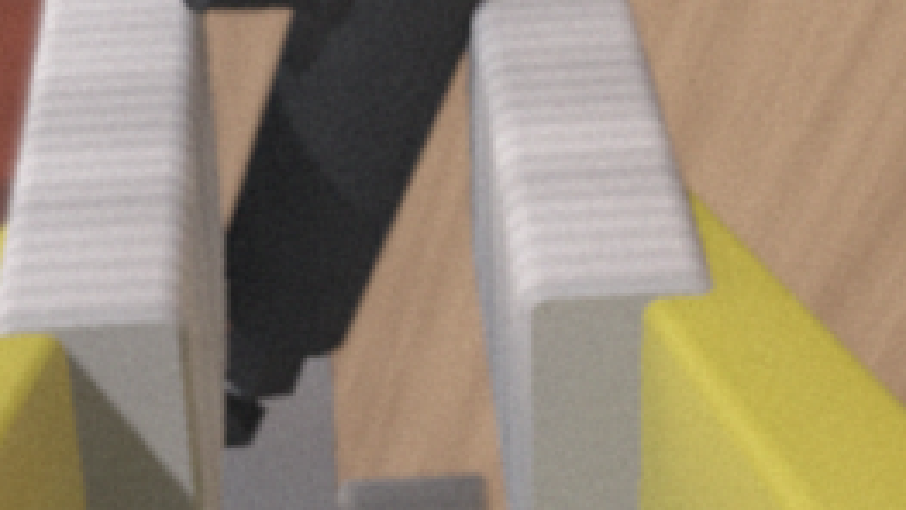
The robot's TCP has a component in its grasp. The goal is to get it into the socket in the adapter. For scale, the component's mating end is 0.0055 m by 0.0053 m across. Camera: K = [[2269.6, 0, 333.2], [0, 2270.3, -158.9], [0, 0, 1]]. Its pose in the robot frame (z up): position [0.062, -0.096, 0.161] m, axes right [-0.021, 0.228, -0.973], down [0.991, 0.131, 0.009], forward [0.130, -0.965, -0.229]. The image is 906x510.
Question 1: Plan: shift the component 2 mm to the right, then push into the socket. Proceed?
No. That move goes the wrong way. Tilt the component's tail end 20 deg to the left, pivoting on its tip. Roll it 28 deg clockwise, as seen from its tail end. Shift the component 2 mm to the left. Then guide it straight in.
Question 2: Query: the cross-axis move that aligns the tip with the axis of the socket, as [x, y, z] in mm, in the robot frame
[0.2, -0.6, 2.4]
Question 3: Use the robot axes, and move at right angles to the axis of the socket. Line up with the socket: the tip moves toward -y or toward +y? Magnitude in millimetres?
-y, 1 mm
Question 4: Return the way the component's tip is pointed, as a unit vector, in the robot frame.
[0.92, -0.34, 0.20]
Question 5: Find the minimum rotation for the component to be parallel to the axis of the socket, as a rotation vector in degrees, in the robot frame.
[6, 18, 3]
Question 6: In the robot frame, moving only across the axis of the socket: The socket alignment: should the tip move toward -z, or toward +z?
+z
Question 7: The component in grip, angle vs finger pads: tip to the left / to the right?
Left
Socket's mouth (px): (221, 420)
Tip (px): (254, 376)
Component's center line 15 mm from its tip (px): (319, 193)
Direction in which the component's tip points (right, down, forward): [-0.29, 0.87, 0.41]
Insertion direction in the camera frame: [0.05, 0.90, 0.44]
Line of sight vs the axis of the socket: 50 deg
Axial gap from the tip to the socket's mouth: 4 mm
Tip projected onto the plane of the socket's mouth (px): (258, 418)
